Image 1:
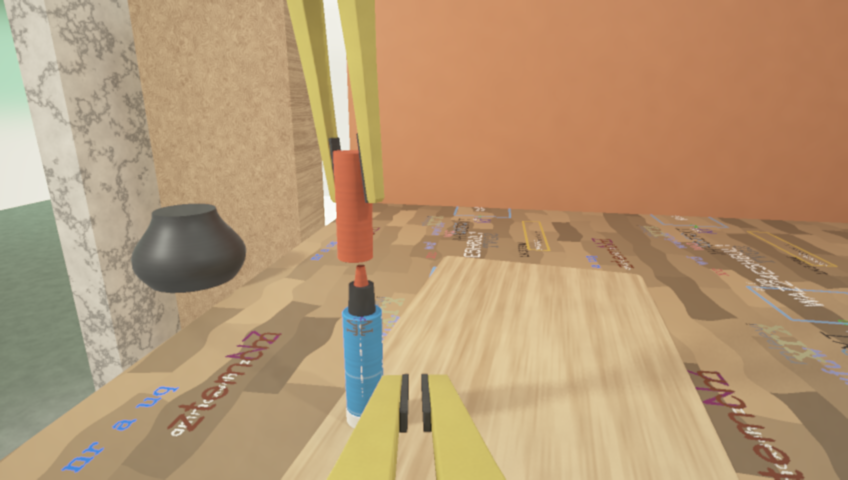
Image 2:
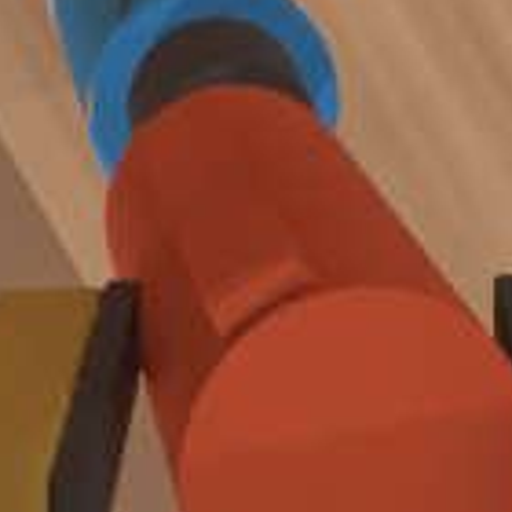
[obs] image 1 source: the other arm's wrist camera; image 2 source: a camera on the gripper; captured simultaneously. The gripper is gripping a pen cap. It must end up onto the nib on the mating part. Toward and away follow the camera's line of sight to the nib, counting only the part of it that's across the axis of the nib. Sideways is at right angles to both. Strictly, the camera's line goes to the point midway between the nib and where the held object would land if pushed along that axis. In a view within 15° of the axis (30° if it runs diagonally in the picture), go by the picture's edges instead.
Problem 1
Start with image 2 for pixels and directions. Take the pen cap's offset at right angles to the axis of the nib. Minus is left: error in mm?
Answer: -2.7 mm

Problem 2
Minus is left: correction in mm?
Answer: 2.7 mm

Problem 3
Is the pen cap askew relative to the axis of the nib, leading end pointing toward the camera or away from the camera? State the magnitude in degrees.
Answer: away, 1 deg
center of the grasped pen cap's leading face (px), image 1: (355, 257)
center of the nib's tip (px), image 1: (360, 265)
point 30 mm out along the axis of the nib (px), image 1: (358, 210)
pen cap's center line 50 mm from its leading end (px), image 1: (352, 162)
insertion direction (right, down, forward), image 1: [-0.01, 0.96, 0.29]
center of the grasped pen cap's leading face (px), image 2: (232, 212)
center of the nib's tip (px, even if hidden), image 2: (256, 177)
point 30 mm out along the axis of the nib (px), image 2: (318, 290)
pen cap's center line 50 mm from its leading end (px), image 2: (344, 436)
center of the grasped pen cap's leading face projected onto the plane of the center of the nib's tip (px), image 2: (224, 197)
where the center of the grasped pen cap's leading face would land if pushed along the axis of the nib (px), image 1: (355, 265)

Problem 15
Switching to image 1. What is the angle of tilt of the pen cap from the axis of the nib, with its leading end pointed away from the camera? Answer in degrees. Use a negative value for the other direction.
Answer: -1
